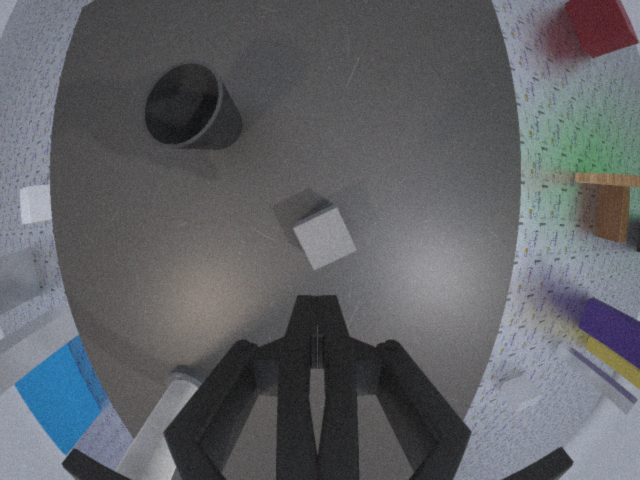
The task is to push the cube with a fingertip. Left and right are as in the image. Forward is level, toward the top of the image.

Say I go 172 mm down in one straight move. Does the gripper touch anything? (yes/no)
yes
